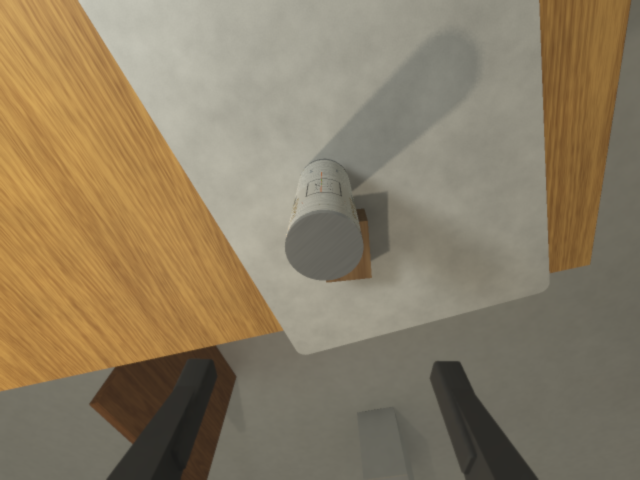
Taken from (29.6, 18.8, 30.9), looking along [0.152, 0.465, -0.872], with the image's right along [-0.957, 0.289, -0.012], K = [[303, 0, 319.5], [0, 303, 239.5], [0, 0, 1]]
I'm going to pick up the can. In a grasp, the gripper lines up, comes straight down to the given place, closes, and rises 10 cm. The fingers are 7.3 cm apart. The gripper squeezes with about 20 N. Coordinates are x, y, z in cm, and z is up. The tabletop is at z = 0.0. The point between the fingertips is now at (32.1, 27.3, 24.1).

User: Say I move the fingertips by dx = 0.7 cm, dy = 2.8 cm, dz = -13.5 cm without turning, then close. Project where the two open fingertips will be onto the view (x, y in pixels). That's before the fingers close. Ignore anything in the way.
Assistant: (278, 243) and (373, 243)

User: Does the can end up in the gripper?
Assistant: Yes.
